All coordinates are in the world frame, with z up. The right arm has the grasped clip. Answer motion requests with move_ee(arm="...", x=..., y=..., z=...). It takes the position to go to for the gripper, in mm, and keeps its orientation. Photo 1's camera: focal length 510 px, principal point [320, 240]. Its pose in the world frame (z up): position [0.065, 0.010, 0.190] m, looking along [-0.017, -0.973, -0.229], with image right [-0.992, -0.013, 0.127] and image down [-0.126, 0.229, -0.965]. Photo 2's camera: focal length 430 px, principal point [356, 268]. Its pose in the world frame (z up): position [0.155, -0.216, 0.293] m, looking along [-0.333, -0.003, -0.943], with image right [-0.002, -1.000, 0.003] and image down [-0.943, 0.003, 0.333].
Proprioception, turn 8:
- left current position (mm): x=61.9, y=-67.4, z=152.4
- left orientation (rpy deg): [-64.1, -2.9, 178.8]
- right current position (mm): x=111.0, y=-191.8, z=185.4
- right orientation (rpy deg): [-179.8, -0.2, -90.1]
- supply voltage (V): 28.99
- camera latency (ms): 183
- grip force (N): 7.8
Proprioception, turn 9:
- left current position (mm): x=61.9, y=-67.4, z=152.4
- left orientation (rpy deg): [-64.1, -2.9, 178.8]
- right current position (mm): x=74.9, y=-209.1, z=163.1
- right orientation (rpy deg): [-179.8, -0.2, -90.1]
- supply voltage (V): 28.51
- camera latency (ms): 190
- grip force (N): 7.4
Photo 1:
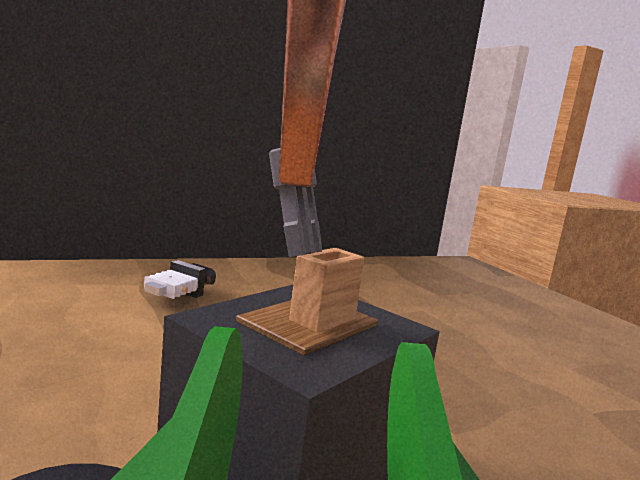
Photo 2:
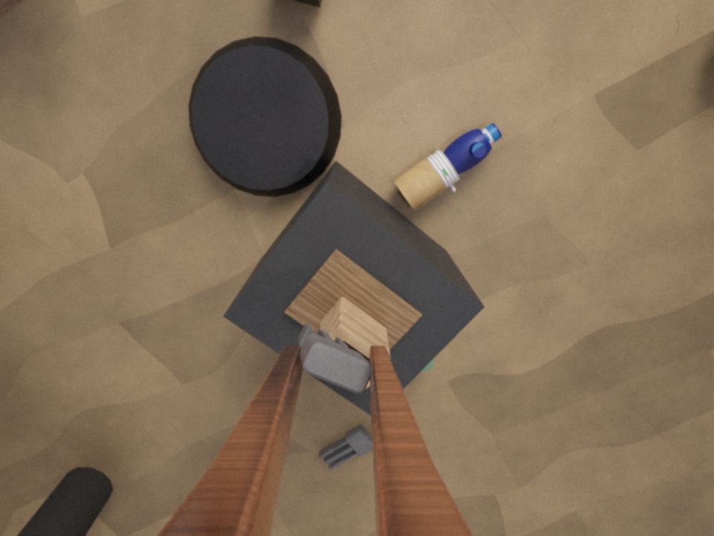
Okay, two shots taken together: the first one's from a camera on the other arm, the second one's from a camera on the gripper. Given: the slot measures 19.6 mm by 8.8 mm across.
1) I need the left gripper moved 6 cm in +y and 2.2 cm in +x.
move_ee(arm="left", x=83.9, y=-7.4, z=152.4)
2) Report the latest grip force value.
7.4 N
